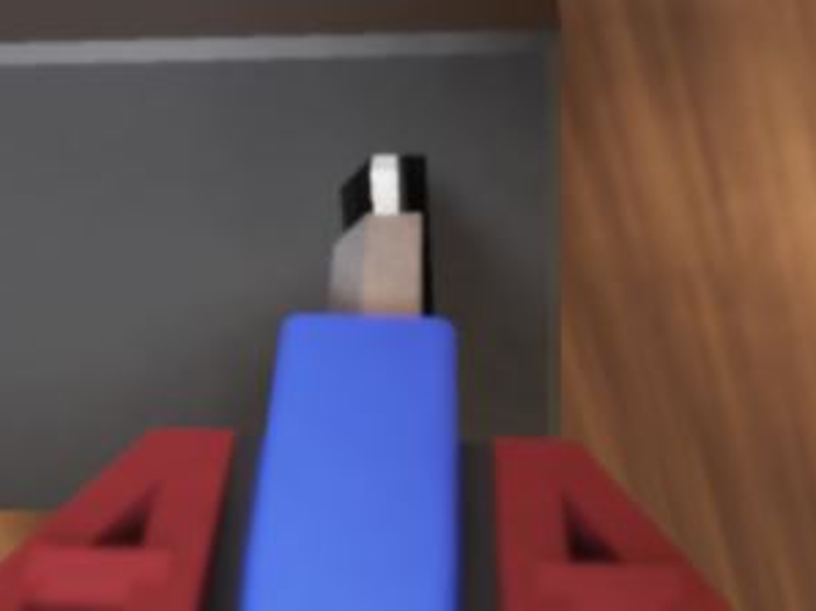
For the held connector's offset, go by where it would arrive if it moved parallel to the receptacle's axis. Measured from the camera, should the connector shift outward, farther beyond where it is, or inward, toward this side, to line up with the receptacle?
Outward
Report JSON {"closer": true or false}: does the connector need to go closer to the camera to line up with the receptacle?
{"closer": false}
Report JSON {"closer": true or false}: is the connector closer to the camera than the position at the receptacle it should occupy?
{"closer": true}
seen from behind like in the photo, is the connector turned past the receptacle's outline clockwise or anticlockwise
clockwise
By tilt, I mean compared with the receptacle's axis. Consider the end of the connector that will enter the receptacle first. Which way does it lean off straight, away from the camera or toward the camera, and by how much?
Away from the camera, 2°
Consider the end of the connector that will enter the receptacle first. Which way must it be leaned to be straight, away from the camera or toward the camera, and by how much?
Toward the camera, 2°
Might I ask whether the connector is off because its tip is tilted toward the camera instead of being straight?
No
